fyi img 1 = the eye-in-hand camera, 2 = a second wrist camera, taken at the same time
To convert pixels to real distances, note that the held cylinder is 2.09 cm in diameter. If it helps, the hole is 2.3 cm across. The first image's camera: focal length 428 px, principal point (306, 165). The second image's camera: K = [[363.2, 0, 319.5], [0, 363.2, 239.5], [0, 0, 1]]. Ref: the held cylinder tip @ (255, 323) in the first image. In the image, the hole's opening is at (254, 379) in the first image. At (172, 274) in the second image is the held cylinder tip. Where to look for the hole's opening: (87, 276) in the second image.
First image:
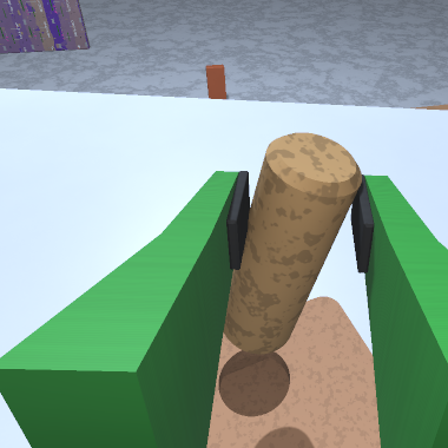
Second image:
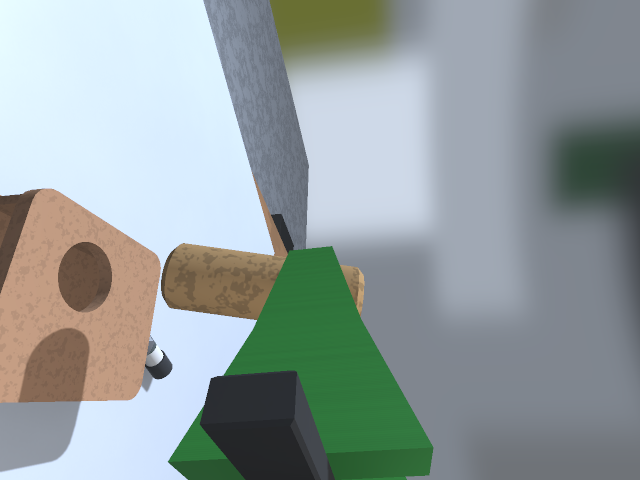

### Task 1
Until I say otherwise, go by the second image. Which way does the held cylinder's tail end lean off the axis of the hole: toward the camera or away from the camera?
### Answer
Away
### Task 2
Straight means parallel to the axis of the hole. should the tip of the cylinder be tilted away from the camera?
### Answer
yes
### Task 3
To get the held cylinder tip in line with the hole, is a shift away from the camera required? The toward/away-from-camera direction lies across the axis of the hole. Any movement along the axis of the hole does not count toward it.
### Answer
No
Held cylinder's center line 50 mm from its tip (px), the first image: (304, 192)
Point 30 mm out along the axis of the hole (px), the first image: (251, 320)
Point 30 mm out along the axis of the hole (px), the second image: (173, 271)
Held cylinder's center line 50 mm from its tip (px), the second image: (328, 296)
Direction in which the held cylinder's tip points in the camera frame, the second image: [-0.99, -0.14, -0.01]
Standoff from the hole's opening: 29.3 mm
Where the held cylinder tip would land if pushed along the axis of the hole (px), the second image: (89, 279)
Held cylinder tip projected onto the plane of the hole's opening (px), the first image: (258, 380)
